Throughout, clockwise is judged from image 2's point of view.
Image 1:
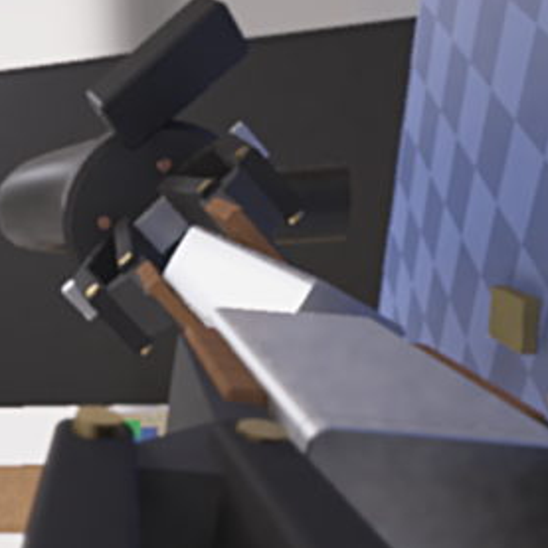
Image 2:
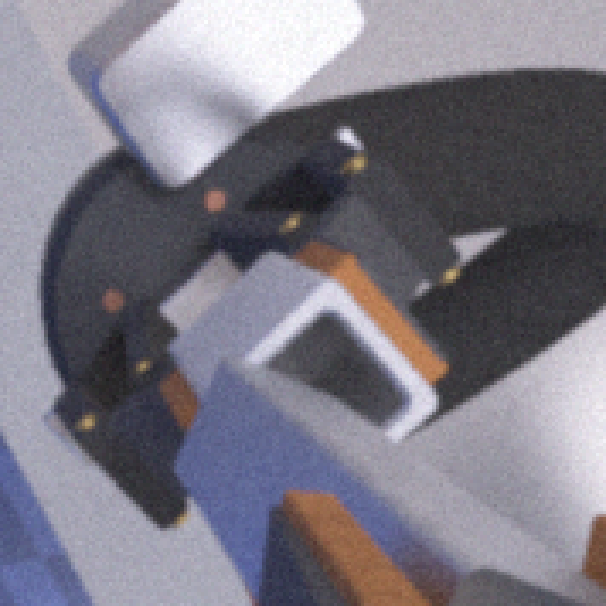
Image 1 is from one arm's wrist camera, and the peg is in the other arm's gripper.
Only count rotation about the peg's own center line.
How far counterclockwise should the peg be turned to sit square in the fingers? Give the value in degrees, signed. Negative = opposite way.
17.5
